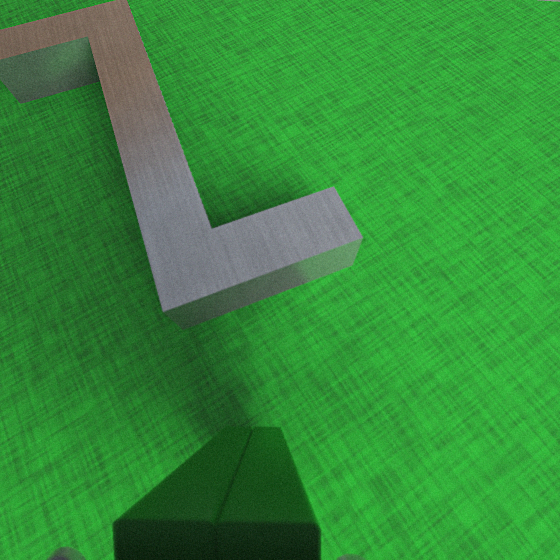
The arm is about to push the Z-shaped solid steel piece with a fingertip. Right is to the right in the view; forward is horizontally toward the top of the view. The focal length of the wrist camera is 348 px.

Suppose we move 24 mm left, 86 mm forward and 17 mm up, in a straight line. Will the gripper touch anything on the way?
Yes.
